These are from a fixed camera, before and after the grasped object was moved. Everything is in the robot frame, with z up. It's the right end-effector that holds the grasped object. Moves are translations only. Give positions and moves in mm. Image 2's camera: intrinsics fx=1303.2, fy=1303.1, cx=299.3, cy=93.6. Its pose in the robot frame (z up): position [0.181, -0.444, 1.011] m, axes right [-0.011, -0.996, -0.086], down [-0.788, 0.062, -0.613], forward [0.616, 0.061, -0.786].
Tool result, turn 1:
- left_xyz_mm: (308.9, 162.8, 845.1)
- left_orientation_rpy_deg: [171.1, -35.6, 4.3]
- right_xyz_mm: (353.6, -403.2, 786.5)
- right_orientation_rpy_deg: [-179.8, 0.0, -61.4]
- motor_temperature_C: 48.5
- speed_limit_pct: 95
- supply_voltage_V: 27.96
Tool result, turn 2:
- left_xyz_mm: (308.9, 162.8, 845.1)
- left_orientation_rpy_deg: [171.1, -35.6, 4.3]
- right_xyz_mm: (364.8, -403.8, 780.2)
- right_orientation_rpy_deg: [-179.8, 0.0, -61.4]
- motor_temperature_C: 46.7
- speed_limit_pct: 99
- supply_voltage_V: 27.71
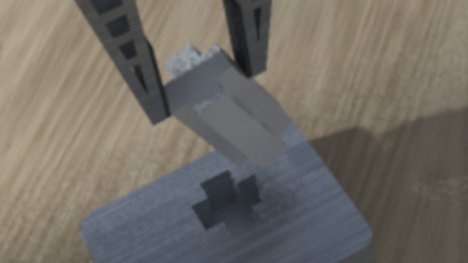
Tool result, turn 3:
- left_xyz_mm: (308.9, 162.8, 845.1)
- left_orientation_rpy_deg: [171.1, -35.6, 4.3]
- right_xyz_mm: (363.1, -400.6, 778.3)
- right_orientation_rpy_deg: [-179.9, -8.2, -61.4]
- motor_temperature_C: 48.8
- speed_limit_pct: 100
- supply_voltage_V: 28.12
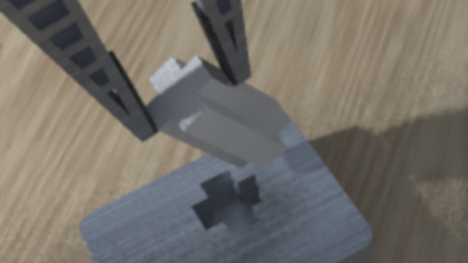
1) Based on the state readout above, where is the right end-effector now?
(363.1, -400.6, 778.3)
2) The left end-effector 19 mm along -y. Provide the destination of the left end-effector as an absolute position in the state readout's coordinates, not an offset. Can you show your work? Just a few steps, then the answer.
Now at (308.9, 162.8, 845.1)
Move by (0.0, -19.0, 0.0)
x: 308.9 + 0.0 = 308.9
y: 162.8 - 19.0 = 143.8
z: 845.1 + 0.0 = 845.1
=> (308.9, 143.8, 845.1)
